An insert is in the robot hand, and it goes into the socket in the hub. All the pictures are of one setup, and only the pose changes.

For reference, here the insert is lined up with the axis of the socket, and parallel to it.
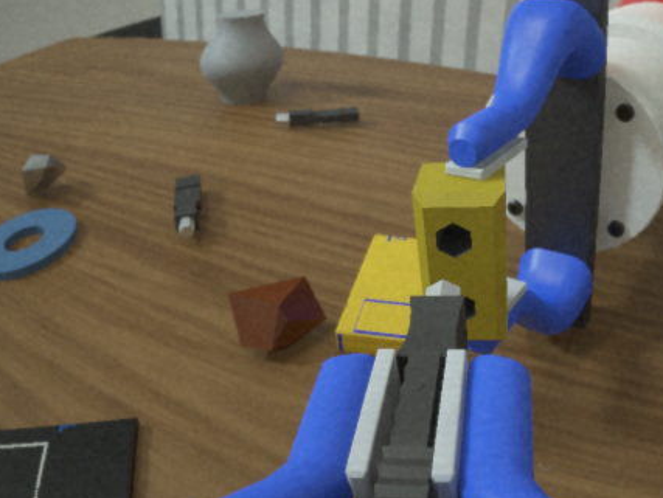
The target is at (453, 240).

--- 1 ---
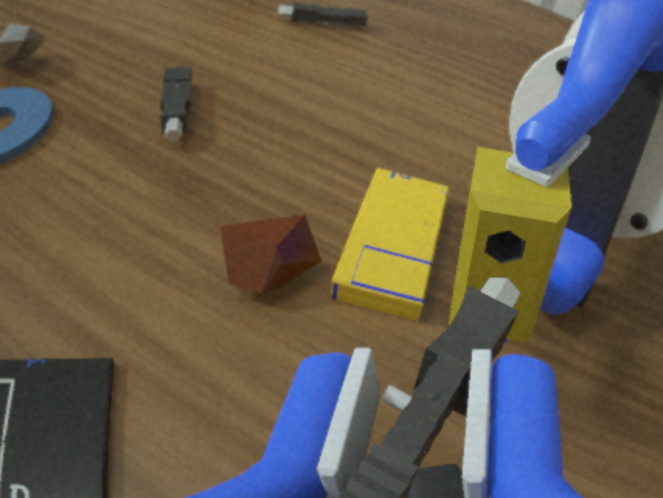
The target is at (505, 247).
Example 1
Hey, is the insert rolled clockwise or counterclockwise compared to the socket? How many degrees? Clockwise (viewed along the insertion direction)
6° clockwise
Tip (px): (502, 291)
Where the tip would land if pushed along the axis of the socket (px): (505, 245)

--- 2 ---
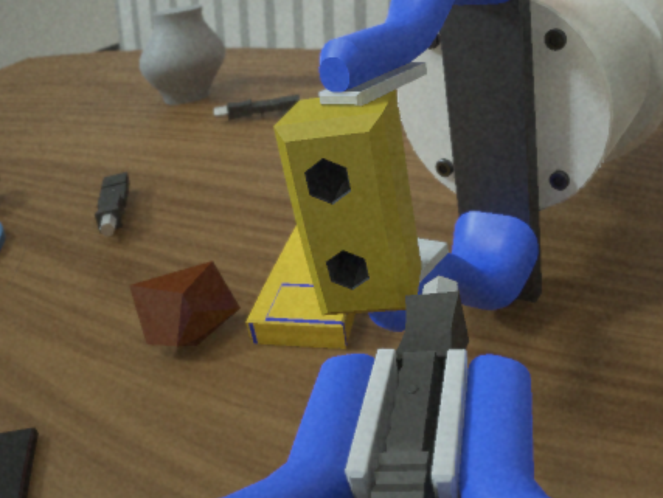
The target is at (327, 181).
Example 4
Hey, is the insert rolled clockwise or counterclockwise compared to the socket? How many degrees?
3° counterclockwise
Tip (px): (442, 290)
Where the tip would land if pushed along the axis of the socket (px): (442, 285)

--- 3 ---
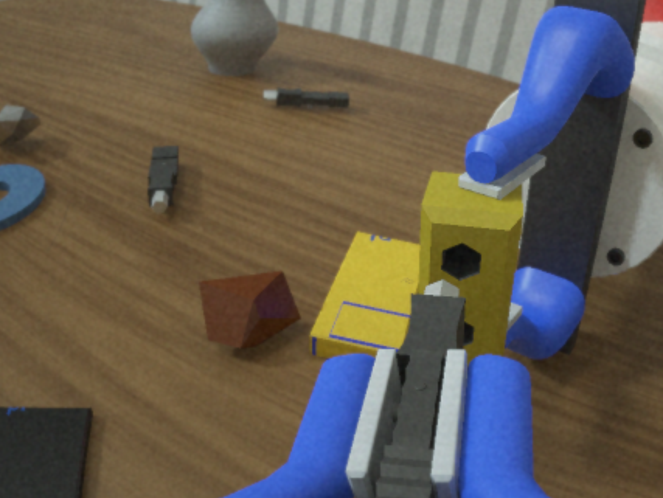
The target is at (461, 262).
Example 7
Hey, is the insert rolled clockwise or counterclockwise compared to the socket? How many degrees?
2° counterclockwise
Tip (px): (442, 294)
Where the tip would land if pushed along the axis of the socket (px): (447, 269)
